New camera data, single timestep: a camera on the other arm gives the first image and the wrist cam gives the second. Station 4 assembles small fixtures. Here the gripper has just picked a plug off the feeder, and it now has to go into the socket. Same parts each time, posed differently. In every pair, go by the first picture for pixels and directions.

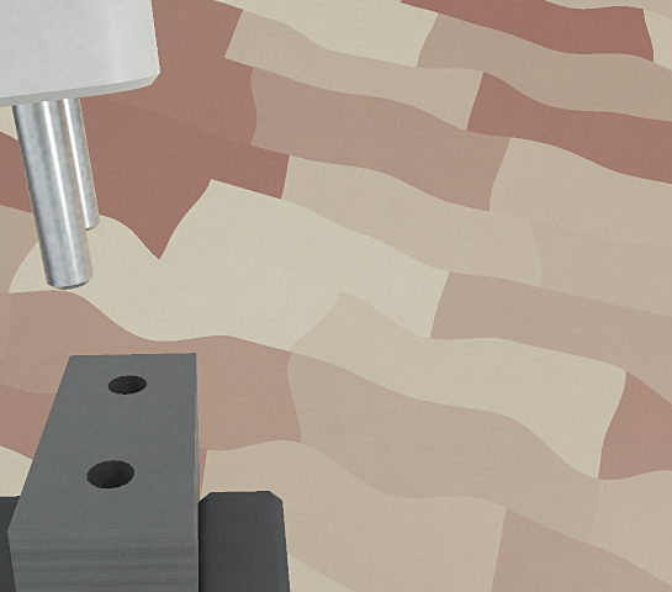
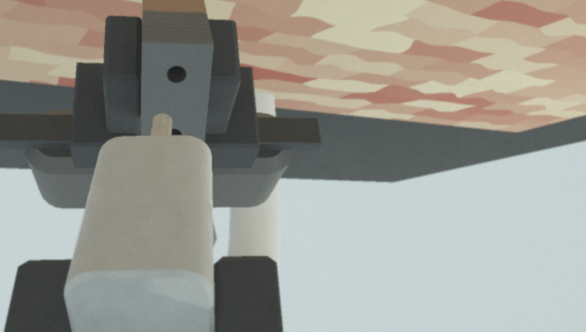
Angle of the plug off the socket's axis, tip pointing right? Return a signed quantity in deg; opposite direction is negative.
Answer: 5
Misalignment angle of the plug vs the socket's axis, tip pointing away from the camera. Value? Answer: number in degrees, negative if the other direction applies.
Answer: -2
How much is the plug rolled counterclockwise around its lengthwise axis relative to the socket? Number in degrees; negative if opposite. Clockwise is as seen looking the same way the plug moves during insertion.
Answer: 5
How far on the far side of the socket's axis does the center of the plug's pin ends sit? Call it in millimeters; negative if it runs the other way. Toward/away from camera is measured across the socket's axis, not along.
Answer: 0.7
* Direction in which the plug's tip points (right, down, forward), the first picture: [0.11, 0.93, 0.36]
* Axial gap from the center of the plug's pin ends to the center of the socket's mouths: 20.8 mm

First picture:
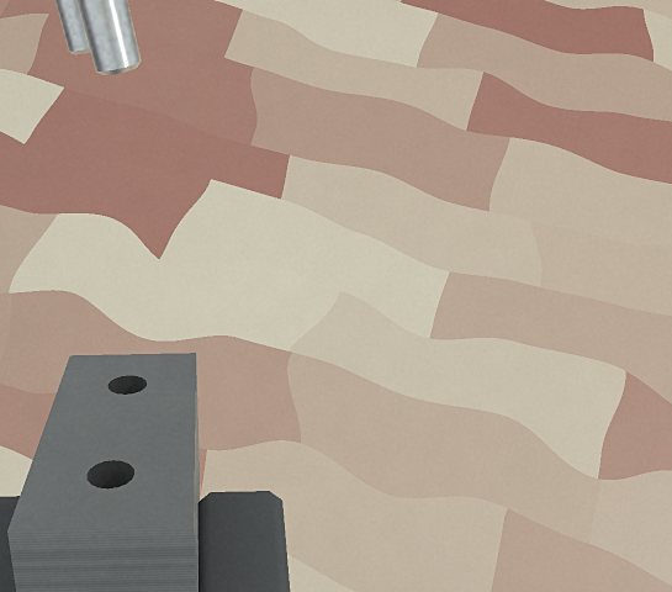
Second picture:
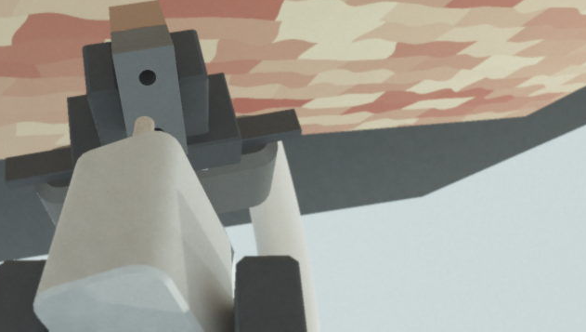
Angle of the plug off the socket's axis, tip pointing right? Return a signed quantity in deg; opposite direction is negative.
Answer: 11
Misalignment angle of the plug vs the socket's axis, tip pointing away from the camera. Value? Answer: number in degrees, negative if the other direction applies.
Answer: 3
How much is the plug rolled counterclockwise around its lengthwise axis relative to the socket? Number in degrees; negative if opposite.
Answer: 16
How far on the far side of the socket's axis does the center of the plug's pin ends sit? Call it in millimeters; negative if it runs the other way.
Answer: 7.3
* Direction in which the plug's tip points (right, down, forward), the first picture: [0.19, 0.88, 0.44]
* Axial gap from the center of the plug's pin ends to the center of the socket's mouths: 39.4 mm

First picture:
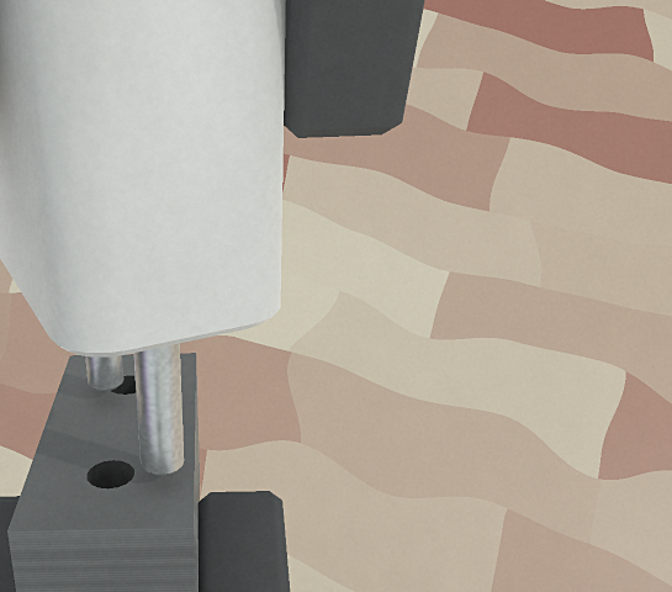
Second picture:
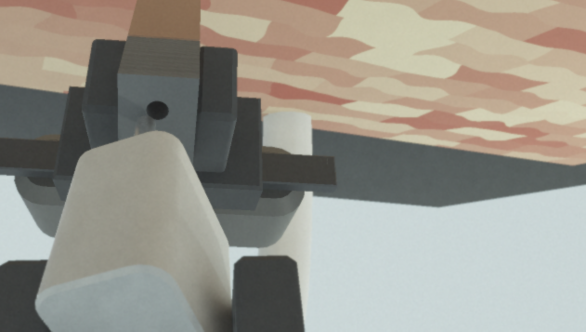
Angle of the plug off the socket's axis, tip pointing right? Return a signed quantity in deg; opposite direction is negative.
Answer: 0
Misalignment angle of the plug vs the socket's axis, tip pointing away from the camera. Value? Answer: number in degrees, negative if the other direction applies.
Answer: 0
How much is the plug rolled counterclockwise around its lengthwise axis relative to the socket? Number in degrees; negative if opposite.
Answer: 24
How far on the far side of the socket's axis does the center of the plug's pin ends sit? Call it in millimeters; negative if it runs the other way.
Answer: -1.8
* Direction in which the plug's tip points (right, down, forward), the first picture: [0.02, 0.93, 0.38]
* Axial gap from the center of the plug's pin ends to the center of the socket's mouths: 1.4 mm
